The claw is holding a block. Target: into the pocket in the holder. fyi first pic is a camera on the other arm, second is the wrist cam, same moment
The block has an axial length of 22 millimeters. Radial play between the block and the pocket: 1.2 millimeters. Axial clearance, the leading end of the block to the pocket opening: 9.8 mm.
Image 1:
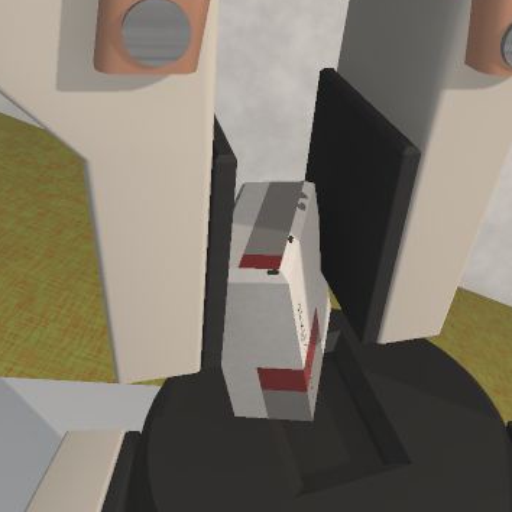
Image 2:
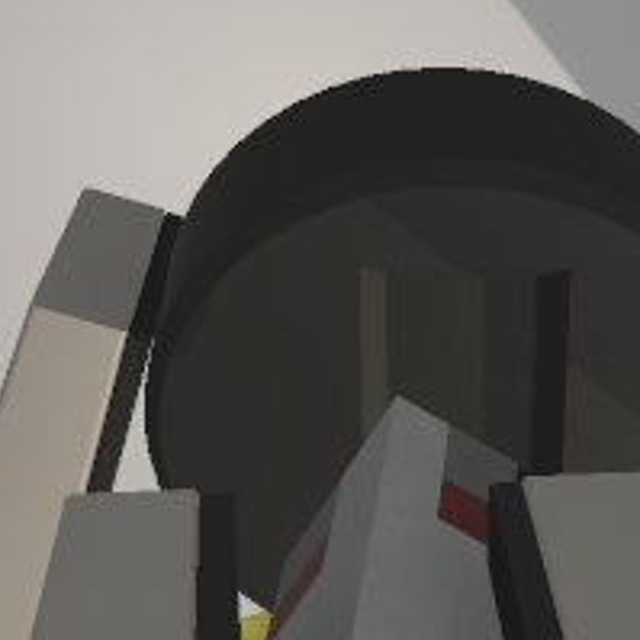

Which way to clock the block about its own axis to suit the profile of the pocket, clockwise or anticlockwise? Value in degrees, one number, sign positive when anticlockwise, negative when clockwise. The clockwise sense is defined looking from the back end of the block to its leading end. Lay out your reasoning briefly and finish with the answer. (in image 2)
Across its leading end, its midline runs from (353, 478) to (443, 530)
Matched to the pocket, that would run from (348, 496) to (449, 511)
So it's rolled about 28° clockwise
Answer: +28
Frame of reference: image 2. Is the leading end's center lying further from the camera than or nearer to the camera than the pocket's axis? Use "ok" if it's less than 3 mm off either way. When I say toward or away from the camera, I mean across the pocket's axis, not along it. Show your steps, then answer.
Image 2: leading end at (398, 504), pocket at (462, 401)
Image 1: leading end at (288, 362), pocket at (321, 401)
Let g be the gap along the axis, d the offset away from image 2's camera, and s the offset to the right in image 2
s ≈ -5.4 mm
In image 2 it looks 6.5 mm out along the axis: 0.65 g + 0.76 d + 0.03 s = 6.5
In image 1 it looks 4.2 mm out along the axis: 0.65 g - 0.68 d + 0.35 s = 4.2
Solving: g = 9.8 mm, d = 0.4 mm
Answer: ok
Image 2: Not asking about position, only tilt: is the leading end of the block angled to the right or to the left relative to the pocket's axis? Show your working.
Leading end at (398, 504)
10 mm back along its center line: (379, 619)
If it were straight, that would be at (404, 624)
The difference has a component of 24.3 px to the left
At about 15.59 px/mm, that's 24.3 / 15.59 = 1.6 mm
Its back end leans asin(1.6 / 10) = 9° that way, so its leading end points to the right
Answer: right
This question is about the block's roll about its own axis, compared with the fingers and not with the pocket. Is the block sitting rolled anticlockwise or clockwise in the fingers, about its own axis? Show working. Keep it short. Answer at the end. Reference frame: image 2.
Across its leading end, its midline runs from (353, 478) to (443, 530)
Square in the fingers, that would run from (348, 497) to (449, 511)
So it's rolled about 28° clockwise
Answer: clockwise
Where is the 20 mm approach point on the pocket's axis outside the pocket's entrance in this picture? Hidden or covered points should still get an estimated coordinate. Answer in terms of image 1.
(329, 290)
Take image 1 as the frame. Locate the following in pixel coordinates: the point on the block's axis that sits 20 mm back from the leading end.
(264, 238)
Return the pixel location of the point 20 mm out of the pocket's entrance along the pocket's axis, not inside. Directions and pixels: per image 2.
(488, 621)
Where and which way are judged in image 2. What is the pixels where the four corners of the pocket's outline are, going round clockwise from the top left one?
(386, 289), (542, 291), (535, 507), (389, 503)
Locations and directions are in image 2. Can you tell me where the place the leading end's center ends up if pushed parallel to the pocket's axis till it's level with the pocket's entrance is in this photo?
(394, 407)
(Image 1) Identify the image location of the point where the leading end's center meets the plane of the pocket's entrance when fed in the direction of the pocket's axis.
(286, 414)
